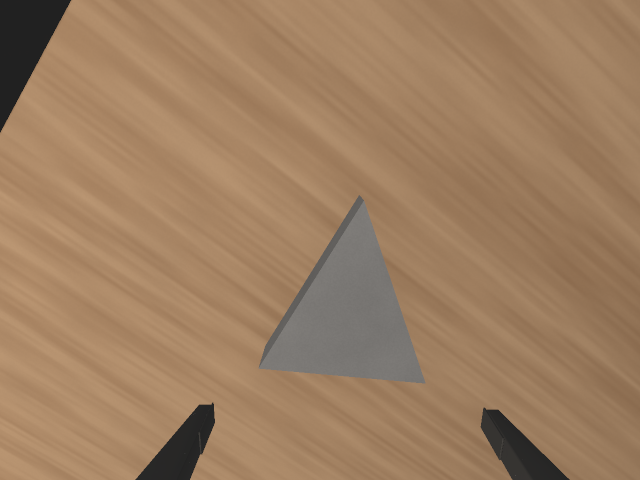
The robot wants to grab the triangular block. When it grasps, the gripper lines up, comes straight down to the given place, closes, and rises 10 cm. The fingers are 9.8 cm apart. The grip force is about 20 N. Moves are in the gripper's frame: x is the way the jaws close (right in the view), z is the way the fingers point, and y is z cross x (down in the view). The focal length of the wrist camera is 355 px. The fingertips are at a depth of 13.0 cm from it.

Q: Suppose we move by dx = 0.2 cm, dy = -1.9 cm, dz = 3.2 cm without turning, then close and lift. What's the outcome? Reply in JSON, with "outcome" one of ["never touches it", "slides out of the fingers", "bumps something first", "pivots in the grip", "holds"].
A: {"outcome": "holds"}

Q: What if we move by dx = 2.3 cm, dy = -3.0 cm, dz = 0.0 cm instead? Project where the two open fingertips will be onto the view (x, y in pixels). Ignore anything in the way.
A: [276, 339] and [560, 344]

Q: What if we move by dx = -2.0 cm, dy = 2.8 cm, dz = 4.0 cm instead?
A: [201, 402] and [398, 405]

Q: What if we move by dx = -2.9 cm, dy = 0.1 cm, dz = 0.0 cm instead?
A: [136, 412] and [402, 417]

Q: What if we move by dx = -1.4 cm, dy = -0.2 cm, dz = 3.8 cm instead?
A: [208, 350] and [416, 354]

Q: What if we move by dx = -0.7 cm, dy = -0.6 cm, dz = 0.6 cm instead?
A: [199, 386] and [457, 390]

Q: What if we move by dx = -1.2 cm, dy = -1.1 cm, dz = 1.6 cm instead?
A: [194, 359] and [437, 363]
